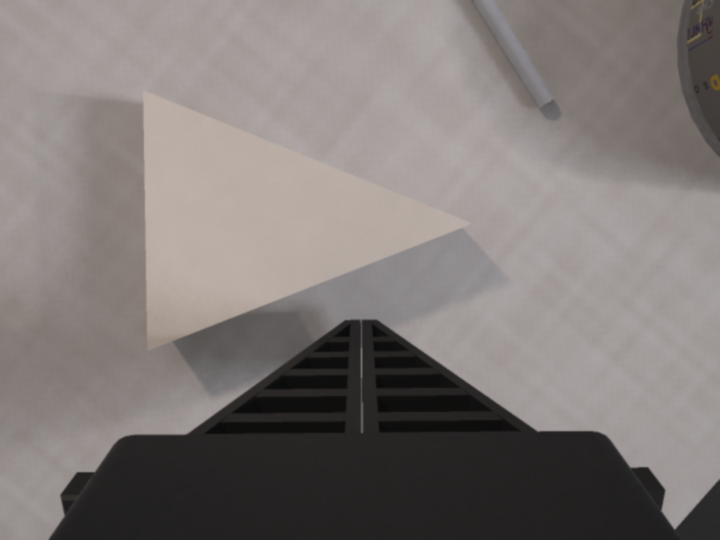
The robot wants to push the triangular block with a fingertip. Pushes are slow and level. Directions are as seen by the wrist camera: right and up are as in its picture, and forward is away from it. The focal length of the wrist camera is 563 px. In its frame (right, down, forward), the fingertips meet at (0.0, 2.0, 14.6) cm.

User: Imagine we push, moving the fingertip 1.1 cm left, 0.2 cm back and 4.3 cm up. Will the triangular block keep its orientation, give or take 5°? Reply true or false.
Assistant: false

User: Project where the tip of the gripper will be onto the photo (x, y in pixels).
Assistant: (317, 182)

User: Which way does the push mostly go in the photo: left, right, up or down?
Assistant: up

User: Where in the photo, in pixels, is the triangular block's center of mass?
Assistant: (260, 223)

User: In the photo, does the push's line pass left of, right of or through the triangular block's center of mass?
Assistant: Right of it

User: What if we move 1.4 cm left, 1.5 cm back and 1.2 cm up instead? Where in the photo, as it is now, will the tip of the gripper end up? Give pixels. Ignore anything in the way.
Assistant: (302, 305)
